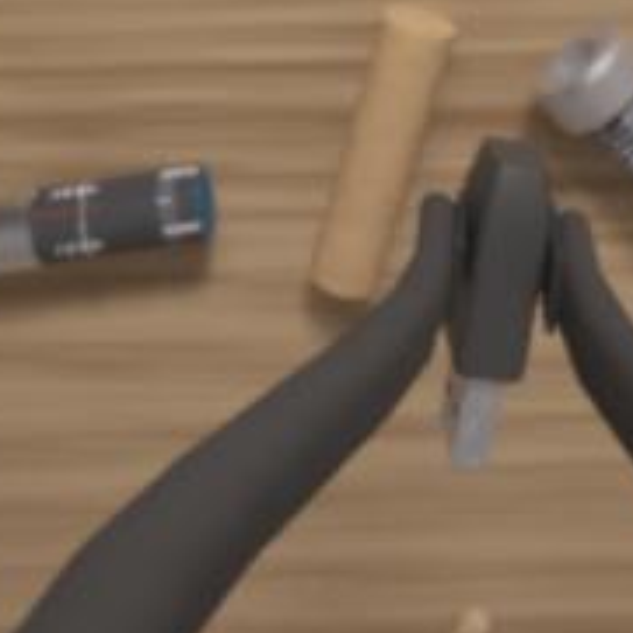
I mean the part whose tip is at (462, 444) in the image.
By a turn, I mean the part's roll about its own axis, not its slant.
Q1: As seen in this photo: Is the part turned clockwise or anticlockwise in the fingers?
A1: Anticlockwise
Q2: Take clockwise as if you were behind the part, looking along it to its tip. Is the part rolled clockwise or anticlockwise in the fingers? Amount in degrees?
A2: Anticlockwise, 8°
